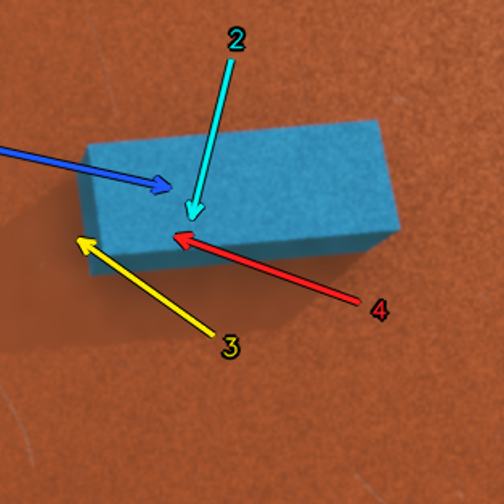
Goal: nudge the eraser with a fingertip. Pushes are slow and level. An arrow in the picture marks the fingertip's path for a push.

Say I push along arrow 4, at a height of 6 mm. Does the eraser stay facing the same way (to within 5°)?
No
